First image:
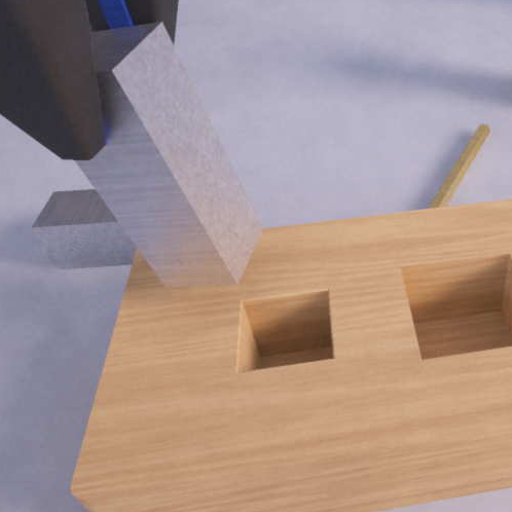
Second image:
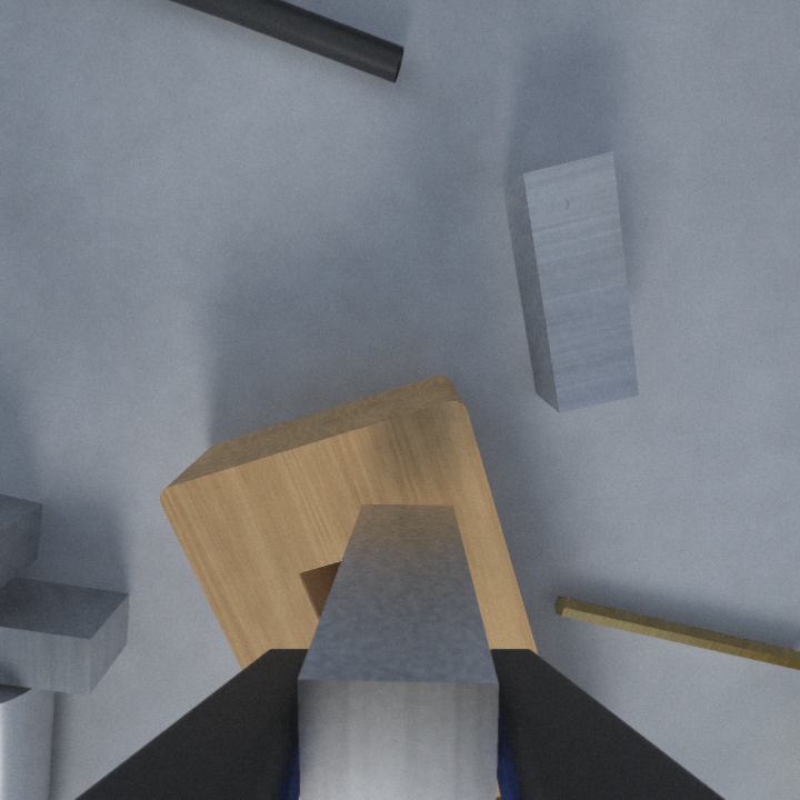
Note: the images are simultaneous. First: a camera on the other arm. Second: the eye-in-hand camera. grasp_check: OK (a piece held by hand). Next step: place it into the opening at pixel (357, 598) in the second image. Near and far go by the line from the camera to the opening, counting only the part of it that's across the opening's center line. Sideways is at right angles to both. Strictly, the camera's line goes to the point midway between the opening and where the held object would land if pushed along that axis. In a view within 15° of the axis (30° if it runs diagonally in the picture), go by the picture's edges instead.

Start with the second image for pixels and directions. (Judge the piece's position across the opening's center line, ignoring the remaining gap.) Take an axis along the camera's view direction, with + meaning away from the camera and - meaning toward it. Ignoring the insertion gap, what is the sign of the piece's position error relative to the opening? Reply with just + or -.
-

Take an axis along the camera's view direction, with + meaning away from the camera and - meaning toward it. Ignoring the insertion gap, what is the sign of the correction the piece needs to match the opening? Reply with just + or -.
+

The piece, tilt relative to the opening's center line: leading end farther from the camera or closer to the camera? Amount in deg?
farther, 9.3°

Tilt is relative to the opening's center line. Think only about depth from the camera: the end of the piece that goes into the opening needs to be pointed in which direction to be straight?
Toward the camera

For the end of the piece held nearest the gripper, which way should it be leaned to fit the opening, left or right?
right

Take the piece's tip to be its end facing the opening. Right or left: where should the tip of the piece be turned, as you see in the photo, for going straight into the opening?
left

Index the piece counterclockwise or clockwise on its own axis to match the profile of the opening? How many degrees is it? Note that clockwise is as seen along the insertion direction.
counterclockwise, 17.5°

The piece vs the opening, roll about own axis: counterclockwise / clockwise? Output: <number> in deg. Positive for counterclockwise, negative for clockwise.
-17.5

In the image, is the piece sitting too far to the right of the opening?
Yes
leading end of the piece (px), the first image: [216, 256]
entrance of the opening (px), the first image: [285, 327]
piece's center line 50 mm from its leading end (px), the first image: [100, 62]
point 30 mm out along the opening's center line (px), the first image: [260, 229]
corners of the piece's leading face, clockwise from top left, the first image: [196, 232], [263, 228], [237, 285], [165, 286]
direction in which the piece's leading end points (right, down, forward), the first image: [0.19, 0.71, 0.67]
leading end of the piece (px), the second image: [407, 548]
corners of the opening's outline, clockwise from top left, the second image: [300, 573], [385, 549], [412, 622], [330, 645]
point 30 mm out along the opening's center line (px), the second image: [343, 713]
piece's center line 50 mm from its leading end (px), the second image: [398, 754]
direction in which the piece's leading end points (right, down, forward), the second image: [0.03, -0.09, 1.00]
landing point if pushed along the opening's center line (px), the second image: [406, 524]
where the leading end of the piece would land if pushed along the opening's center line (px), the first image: [225, 284]

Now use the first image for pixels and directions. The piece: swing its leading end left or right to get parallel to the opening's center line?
left
